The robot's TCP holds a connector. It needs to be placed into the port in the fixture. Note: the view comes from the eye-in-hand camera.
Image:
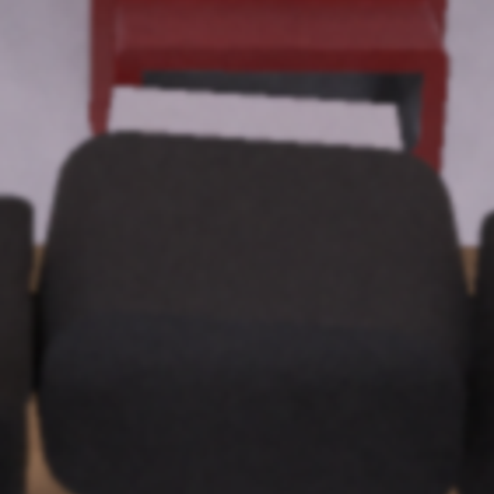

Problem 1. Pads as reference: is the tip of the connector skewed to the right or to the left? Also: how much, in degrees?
right, 5 degrees
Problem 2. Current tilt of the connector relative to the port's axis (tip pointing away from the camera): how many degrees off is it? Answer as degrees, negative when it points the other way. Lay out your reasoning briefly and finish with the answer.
If it were straight, the connector would be seen about 30° from end-on
It's seen about 29° from end-on
Its back end leans 30 - 29 = 1° nearer to the camera, so its tip points further from the camera
Final answer: +1
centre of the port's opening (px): (280, 130)
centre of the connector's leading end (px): (250, 151)
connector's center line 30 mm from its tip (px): (249, 419)
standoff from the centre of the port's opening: 2.7 mm
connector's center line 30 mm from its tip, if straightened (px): (293, 423)
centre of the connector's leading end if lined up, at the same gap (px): (284, 148)
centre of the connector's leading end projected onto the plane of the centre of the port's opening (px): (247, 132)
